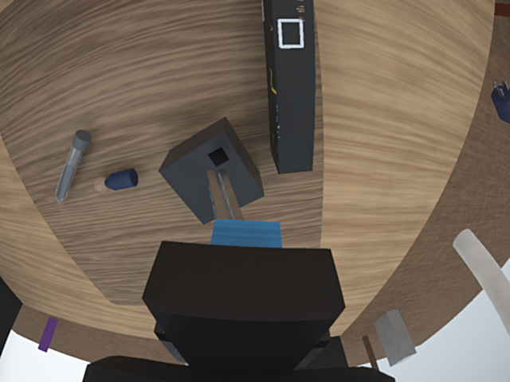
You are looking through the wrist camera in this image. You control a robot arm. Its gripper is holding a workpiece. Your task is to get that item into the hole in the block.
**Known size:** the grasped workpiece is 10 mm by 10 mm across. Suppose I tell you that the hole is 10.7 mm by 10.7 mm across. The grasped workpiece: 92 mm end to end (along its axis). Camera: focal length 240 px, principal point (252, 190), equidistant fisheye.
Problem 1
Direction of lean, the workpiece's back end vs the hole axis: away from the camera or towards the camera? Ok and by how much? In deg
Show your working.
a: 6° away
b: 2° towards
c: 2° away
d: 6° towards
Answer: Leading end at (216, 177)
30 mm back along its center line: (224, 205)
If it were straight, that would be at (213, 209)
The difference has a component of 4.9 px towards the camera
At about 1.7 px/mm, that's 4.9 / 1.7 = 2.9 mm
Its back end leans asin(2.9 / 30) = 6° that way, so its leading end points away from the camera
=> d

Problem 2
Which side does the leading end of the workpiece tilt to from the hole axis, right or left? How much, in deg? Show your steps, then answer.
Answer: Leading end at (216, 177)
30 mm back along its center line: (224, 205)
If it were straight, that would be at (213, 209)
The difference has a component of 10.5 px right
At about 2.13 px/mm, that's 10.5 / 2.13 = 4.9 mm
Its back end leans asin(4.9 / 30) = 9° that way, so its leading end points left
=> left, 9°

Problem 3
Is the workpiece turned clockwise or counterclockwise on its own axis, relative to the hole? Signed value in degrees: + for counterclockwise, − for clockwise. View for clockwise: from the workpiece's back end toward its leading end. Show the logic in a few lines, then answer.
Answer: Across its leading end, its midline runs from (207, 178) to (225, 176)
Matched to the hole, that would run from (209, 182) to (223, 172)
So it's rolled about 31° clockwise
=> -31

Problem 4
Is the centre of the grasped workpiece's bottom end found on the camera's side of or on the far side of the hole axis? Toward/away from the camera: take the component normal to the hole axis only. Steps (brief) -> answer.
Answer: Leading end at (216, 177), hole at (218, 157)
Gap along the axis ≈ 22.1 mm
Pushed straight in, it lands at (218, 160)
Its miss has a component of 3.6 px away from the camera
Scale that way ≈ 1.38 px/mm
Offset = 3.6 / 1.38 = 2.6 mm
=> far side
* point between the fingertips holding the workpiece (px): (245, 251)
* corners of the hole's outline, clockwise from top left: (207, 154), (221, 146), (230, 159), (216, 167)
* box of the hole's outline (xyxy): [207, 146, 230, 167]
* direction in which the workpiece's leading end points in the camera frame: [-0.25, -0.47, 0.85]
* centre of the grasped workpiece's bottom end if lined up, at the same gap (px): (216, 173)
